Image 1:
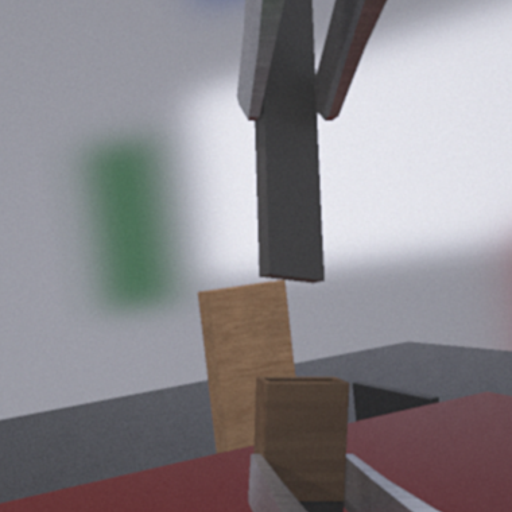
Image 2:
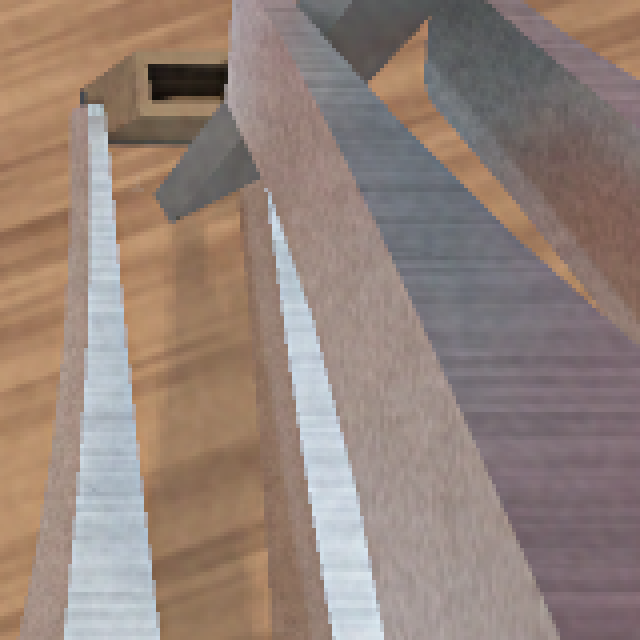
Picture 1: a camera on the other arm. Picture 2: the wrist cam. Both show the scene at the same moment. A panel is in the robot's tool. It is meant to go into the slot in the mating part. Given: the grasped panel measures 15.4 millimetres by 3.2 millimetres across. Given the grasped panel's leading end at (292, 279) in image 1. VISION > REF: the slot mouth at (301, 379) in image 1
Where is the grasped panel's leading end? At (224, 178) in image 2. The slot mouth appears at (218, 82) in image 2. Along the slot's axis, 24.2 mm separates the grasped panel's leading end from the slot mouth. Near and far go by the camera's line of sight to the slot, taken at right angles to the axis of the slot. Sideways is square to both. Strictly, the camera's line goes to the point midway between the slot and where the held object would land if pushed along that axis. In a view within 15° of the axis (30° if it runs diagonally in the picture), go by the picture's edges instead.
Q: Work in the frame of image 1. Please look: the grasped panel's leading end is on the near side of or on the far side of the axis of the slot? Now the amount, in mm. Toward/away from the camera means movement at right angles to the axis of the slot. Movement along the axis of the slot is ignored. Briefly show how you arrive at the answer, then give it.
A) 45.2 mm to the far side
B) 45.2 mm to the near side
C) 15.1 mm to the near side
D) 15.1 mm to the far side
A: Image 1: tip at (292, 279), slot at (301, 379)
Image 2: tip at (224, 178), slot at (218, 82)
Let g be the gap along the axis, d the offset away from image 1's camera, and s the offset to the right in image 1
s ≈ -2.7 mm
In image 1 it looks 21.0 mm out along the axis: 0.98 g + 0.19 d = 21.0
In image 2 it looks 8.3 mm across the axis (down is positive): -0.68 d + 0.73 s = 8.3
Solving: g = 24.4 mm, d = -15.1 mm
Final answer: C
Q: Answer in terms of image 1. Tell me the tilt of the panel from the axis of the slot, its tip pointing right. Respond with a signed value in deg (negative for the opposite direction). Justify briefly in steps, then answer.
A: Tip at (292, 279)
50 mm back along its center line: (284, 58)
If it were straight, that would be at (301, 30)
The difference has a component of 17.7 px left
At about 5.11 px/mm, that's 17.7 / 5.11 = 3.5 mm
Its back end leans asin(3.5 / 50) = 4° that way, so its tip points right
Final answer: +4
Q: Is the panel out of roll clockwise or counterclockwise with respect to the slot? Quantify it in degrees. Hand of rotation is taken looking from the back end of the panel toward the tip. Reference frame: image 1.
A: Counterclockwise, 24°
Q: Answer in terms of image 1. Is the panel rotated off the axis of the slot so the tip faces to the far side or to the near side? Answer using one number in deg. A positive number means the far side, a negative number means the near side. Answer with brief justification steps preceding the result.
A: If it were straight, the panel would be seen about 90° from end-on
It's seen about 101° from end-on
Its back end leans 101 - 90 = 11° to the far side, so its tip points to the near side
Final answer: -11
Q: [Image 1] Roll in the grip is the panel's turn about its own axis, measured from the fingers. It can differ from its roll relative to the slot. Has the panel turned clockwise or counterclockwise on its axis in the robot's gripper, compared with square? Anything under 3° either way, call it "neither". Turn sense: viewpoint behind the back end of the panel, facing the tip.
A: Counterclockwise
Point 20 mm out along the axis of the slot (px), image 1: (304, 296)
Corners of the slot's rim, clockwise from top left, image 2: (146, 63), (285, 62), (291, 101), (151, 102)
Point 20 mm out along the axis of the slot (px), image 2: (271, 54)
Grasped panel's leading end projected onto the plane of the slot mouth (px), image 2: (164, 197)
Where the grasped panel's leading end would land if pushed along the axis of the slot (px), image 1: (288, 392)
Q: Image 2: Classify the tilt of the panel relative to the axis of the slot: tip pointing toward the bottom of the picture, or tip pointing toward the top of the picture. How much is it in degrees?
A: Down, 11°
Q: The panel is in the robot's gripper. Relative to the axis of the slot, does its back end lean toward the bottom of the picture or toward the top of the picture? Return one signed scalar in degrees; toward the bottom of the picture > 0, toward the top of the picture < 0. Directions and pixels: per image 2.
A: -11
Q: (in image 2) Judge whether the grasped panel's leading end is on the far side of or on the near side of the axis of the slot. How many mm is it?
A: Near side, 12.3 mm
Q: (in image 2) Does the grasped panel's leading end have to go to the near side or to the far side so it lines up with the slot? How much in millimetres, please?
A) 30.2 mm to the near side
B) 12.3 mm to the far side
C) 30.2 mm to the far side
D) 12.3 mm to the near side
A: B
